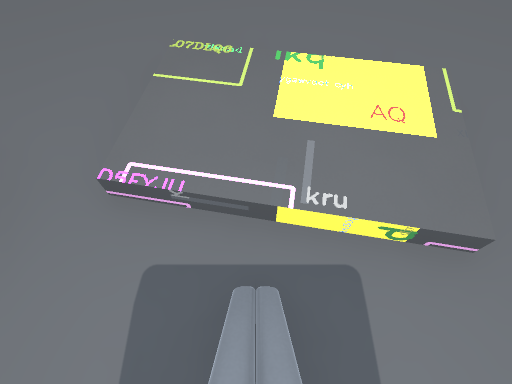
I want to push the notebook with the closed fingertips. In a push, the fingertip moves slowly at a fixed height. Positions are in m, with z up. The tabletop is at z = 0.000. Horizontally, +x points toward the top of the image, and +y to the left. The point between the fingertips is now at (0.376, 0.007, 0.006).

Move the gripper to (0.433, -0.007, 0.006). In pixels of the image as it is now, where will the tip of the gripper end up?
(290, 150)

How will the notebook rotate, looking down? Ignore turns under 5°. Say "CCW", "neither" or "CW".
neither
